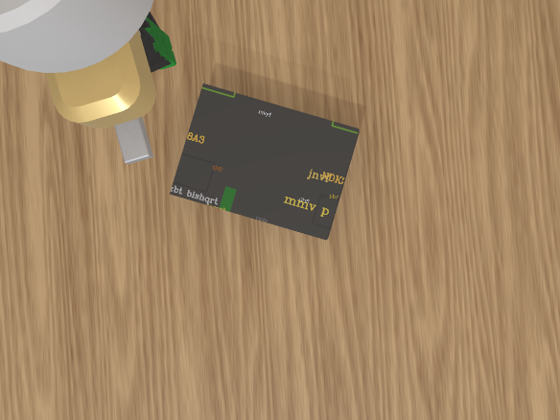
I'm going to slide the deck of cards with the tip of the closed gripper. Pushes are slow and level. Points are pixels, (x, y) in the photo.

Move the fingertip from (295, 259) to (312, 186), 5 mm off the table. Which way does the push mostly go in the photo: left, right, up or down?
up

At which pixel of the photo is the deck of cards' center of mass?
(266, 162)

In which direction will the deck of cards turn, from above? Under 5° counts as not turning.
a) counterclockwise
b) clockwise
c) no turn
a
